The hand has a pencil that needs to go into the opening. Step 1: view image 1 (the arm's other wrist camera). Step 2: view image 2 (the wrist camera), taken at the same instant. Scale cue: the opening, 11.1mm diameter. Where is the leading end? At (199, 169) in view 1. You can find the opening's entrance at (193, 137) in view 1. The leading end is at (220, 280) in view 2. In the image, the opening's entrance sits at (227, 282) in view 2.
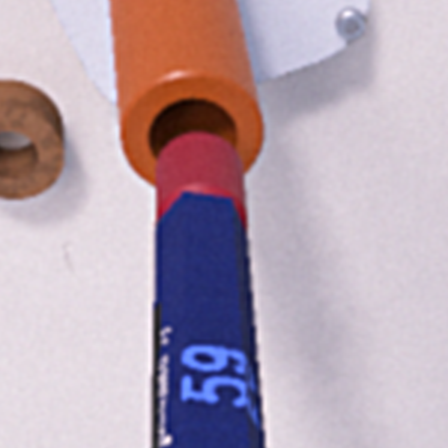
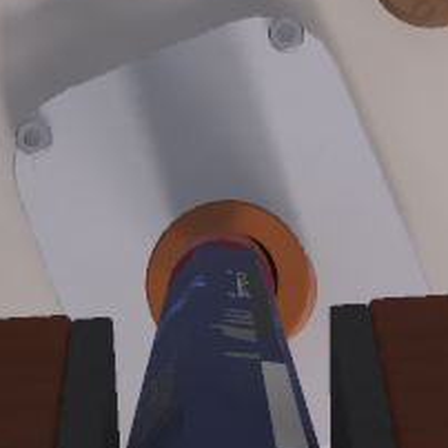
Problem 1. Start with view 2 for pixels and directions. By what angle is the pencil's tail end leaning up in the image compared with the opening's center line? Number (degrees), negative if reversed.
-7
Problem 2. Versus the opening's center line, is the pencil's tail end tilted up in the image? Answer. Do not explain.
No
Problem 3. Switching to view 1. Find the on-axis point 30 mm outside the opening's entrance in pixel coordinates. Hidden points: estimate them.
(216, 293)
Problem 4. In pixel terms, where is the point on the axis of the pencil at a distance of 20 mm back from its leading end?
(202, 257)
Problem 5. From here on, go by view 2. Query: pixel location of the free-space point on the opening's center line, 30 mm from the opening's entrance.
(206, 277)
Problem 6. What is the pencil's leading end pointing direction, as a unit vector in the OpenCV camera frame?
[-0.10, 0.08, 0.99]
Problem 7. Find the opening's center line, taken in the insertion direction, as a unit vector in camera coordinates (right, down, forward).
[-0.02, 0.20, 0.98]
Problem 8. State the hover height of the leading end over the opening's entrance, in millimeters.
6.7
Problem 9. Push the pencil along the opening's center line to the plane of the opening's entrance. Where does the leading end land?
(224, 281)
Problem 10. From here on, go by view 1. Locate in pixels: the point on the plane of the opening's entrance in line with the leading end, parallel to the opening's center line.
(195, 138)
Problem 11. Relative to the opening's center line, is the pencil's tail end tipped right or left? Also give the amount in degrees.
3° left
